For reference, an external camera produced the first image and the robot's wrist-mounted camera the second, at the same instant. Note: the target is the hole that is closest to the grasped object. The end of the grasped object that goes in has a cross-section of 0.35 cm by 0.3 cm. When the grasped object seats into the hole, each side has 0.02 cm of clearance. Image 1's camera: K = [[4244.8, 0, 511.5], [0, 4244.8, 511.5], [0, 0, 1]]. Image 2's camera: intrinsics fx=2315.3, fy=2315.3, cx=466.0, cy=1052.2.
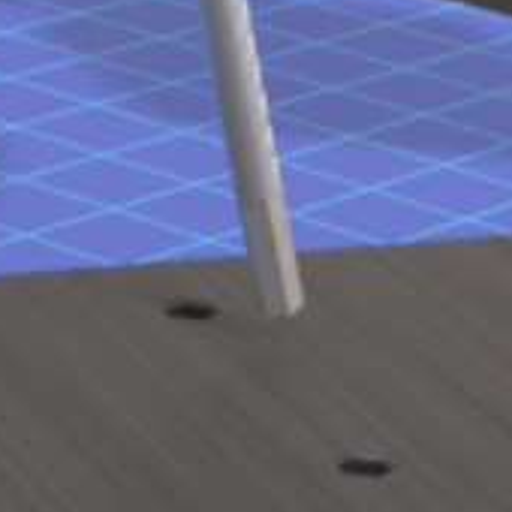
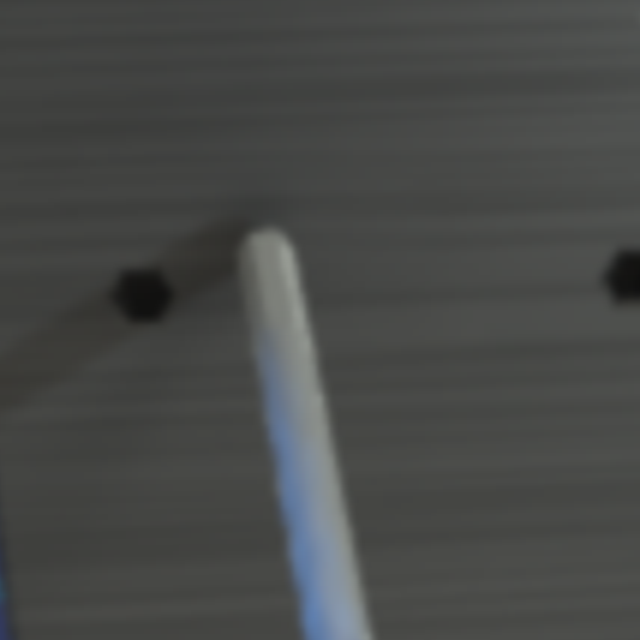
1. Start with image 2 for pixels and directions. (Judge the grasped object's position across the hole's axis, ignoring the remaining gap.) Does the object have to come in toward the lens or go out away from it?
out
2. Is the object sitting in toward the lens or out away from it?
in
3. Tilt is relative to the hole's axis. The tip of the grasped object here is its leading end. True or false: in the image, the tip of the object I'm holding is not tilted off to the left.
False
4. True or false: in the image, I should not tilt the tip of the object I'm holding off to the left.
True
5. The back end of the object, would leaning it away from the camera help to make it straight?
No
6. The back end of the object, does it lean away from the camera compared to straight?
Yes
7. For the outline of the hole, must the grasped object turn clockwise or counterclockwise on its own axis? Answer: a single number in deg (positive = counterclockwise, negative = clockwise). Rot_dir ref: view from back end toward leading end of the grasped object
0
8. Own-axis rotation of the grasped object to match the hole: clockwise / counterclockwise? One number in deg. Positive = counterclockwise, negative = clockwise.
0
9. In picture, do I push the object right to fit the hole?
No
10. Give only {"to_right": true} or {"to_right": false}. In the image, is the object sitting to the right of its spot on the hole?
{"to_right": true}
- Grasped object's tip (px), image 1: [281, 308]
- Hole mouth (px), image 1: [190, 309]
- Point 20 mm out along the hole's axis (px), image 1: [203, 54]
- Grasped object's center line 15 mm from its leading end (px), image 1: [245, 129]
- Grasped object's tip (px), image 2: [264, 250]
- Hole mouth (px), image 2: [142, 299]
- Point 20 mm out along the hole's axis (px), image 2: [143, 427]
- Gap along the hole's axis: 2.6 mm
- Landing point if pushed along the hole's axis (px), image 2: [262, 236]
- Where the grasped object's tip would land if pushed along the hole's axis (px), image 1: [279, 341]
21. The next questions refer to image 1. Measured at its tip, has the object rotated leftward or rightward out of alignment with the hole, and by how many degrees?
Rightward, 13°
